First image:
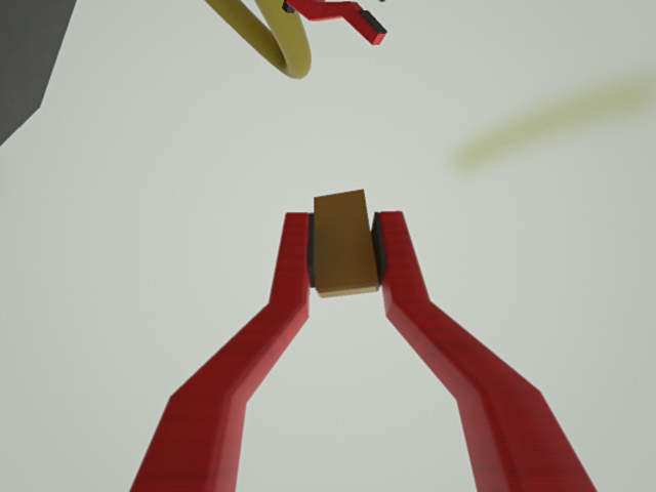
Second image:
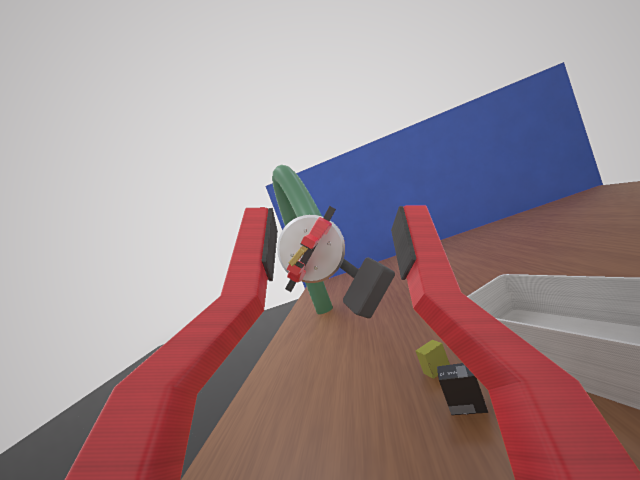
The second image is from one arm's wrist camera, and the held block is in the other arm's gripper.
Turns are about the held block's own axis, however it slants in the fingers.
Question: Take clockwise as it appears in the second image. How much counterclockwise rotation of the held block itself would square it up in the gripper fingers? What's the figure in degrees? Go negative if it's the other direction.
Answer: 11
